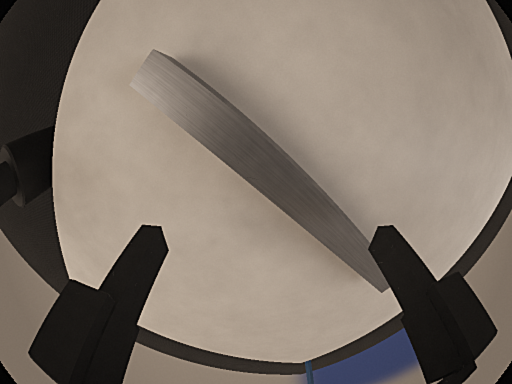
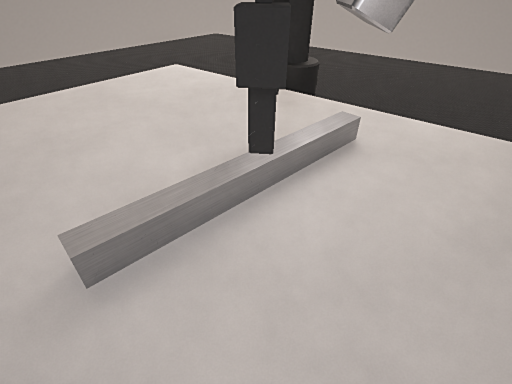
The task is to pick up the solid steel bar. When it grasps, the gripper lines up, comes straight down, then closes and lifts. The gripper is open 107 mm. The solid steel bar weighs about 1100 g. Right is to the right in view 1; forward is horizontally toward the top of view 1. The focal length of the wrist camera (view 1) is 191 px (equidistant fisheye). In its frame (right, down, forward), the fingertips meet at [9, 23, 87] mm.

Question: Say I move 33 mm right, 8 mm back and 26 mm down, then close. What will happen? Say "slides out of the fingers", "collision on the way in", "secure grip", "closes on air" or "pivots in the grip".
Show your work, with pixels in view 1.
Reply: Open fingertips: [236, 222] and [387, 218]
Their height above the table: 18 mm
Way in: clear.
The fingers overlap it by 6 mm from their tips.
They meet a corner or a slope.
That's too steep for friction to hold.
Answer: slides out of the fingers

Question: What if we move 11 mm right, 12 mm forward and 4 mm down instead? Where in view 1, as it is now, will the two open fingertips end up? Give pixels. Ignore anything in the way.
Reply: [182, 214] and [389, 213]

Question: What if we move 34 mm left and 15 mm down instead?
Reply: [129, 217] and [307, 223]

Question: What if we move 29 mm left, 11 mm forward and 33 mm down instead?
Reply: [143, 189] and [309, 191]

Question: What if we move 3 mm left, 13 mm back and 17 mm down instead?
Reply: [177, 236] and [349, 236]

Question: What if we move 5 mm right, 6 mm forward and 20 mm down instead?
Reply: [184, 206] and [366, 207]

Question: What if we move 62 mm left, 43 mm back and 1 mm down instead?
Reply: [113, 273] and [256, 292]

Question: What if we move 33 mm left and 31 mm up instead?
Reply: [88, 270] and [334, 293]
